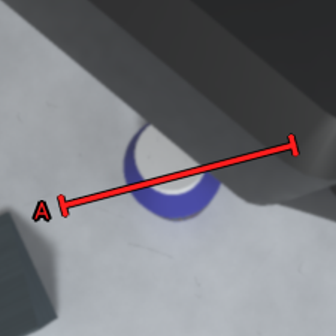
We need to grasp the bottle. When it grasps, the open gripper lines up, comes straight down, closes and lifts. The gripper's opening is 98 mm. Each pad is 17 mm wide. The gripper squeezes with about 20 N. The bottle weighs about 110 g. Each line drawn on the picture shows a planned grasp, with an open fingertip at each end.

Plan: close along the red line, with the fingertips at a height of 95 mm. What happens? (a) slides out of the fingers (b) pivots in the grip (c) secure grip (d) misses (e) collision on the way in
c
